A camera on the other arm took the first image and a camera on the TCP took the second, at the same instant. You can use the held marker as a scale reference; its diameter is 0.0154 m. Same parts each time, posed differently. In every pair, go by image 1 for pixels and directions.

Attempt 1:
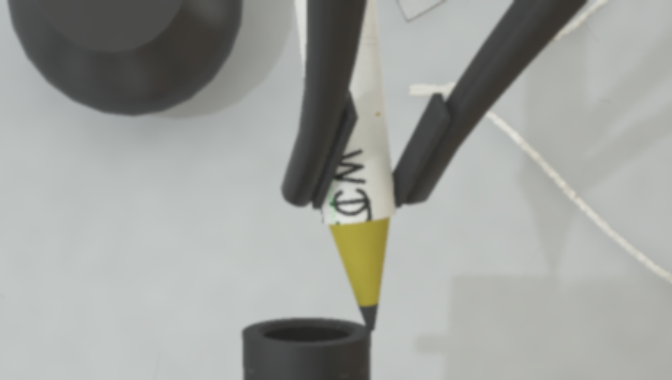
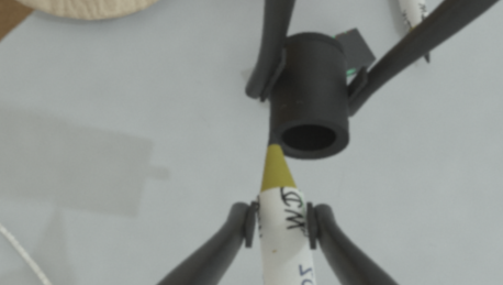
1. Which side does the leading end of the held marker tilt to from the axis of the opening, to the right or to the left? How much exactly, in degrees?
7.0° right
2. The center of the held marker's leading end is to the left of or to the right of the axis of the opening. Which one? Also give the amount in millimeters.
14 mm right
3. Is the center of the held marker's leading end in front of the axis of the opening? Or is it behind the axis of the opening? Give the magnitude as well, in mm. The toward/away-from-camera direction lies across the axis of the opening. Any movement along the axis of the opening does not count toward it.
1 mm in front
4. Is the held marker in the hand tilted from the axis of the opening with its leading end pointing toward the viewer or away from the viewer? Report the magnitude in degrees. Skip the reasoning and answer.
2.3° away

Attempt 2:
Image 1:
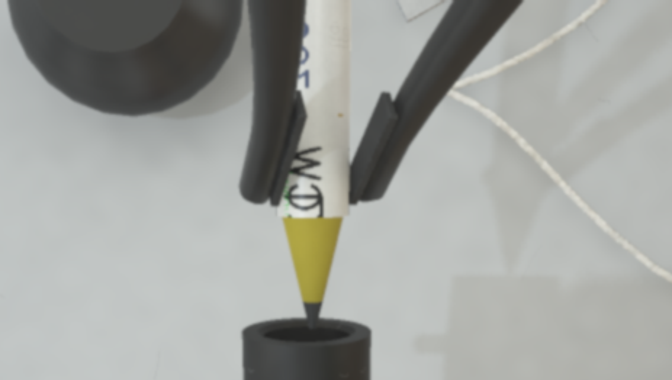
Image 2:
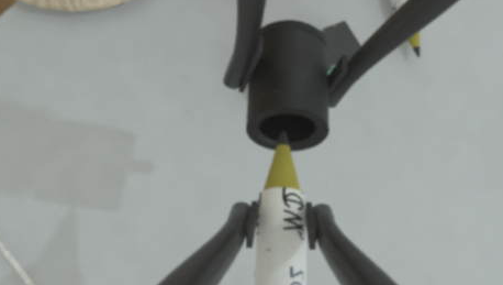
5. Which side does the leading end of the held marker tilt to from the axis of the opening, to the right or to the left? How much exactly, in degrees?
0.1° left
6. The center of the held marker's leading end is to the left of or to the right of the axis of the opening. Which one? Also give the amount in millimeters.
1 mm right
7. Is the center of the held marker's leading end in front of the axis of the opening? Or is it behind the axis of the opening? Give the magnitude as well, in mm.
0 mm
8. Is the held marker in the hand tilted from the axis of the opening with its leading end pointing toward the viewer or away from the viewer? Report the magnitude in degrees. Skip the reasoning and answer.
0.0°

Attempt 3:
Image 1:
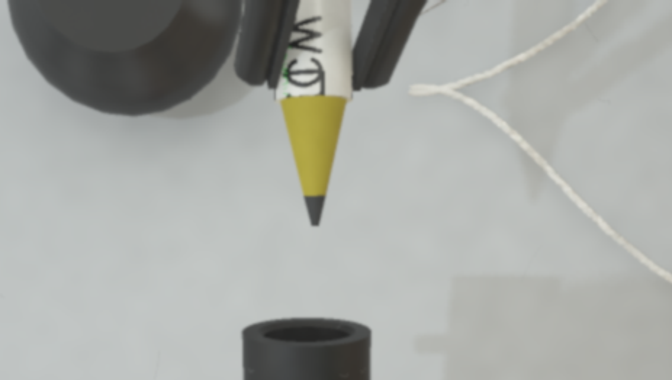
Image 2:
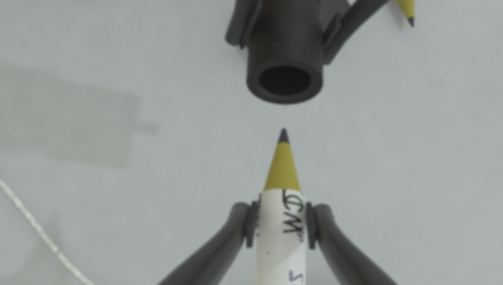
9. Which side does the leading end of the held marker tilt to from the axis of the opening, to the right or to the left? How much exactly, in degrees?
0.7° right
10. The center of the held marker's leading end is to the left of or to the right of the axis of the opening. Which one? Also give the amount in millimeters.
2 mm right
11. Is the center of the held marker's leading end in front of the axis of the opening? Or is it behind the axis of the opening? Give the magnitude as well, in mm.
6 mm in front
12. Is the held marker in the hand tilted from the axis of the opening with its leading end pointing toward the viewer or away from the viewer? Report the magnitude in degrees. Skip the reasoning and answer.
3.5° toward

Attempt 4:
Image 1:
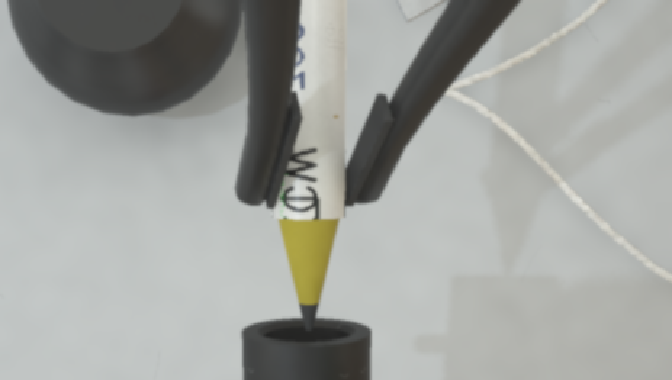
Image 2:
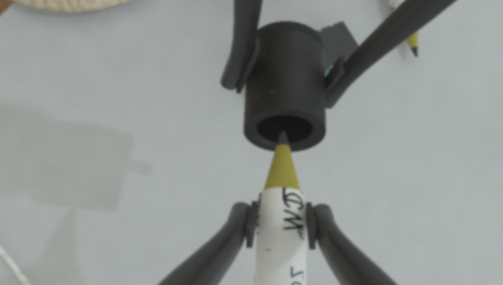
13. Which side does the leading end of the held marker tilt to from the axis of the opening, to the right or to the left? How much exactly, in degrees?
0.1° left
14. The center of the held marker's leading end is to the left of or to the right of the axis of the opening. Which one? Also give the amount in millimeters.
1 mm right
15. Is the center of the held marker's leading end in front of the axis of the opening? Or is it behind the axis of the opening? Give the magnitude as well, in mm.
0 mm
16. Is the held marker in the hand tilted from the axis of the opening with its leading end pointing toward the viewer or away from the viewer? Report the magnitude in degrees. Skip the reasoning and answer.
0.0°
